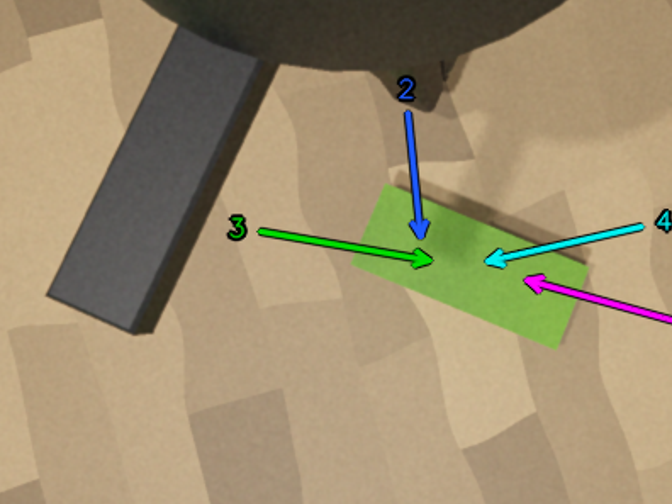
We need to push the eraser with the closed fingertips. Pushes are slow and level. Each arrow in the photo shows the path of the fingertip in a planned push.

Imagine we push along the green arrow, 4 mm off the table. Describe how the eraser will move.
It slides along with almost no turn.
